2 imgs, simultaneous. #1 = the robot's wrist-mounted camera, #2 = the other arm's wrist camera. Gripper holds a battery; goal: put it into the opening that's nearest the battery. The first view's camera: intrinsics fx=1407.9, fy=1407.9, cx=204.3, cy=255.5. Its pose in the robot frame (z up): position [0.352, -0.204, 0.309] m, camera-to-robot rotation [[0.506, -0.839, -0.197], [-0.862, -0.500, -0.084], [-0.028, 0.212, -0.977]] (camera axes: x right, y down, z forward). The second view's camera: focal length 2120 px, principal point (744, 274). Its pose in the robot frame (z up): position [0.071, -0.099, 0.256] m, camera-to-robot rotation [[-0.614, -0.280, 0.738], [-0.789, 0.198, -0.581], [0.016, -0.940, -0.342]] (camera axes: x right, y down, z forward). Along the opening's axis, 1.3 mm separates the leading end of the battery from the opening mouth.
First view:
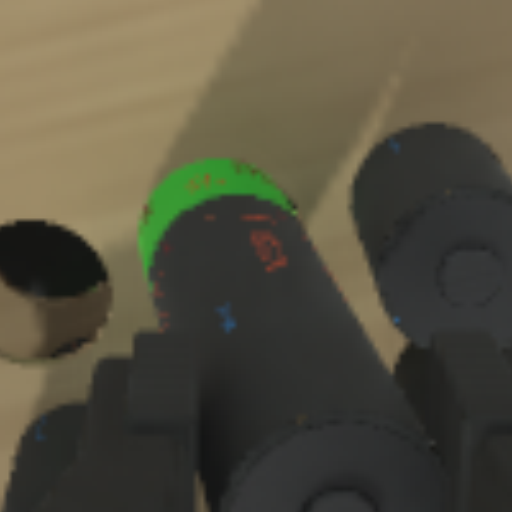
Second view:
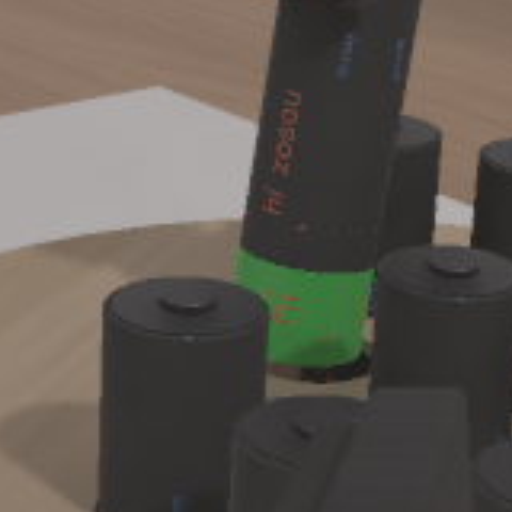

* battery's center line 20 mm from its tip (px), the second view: (315, 206)
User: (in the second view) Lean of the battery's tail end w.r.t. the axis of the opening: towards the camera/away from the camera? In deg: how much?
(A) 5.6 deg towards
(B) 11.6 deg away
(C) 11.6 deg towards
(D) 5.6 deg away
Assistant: D
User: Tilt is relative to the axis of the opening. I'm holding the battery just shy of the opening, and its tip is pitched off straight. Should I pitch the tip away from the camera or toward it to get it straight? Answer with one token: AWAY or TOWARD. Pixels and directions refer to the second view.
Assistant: AWAY
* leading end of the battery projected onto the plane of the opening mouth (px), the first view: (215, 228)
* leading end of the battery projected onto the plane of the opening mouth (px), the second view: (291, 353)
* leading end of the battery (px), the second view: (292, 345)
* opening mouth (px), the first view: (229, 248)
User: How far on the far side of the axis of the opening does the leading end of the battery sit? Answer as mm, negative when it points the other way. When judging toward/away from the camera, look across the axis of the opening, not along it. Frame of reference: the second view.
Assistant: -0.2
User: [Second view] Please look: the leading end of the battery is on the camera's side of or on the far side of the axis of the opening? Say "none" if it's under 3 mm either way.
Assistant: none
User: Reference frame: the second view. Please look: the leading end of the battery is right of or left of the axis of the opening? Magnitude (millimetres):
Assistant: 3.0 mm left
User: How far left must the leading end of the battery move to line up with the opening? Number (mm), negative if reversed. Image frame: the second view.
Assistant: -3.0
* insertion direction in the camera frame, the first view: [0.00, -0.32, 0.95]
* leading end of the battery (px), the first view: (215, 232)
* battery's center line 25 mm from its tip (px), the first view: (249, 314)
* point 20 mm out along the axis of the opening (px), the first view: (232, 308)
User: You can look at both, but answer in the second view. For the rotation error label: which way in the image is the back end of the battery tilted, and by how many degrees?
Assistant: Right, 5.6°
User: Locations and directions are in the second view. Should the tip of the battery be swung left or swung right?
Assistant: It should be swung right.
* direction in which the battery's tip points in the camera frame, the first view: [-0.13, -0.35, 0.93]
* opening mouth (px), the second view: (313, 354)
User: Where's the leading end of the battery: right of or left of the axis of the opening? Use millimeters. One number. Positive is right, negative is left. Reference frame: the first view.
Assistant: -1.6
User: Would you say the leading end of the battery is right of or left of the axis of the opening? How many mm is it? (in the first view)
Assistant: 1.6 mm left
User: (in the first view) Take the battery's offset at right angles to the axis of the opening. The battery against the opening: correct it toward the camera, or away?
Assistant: away
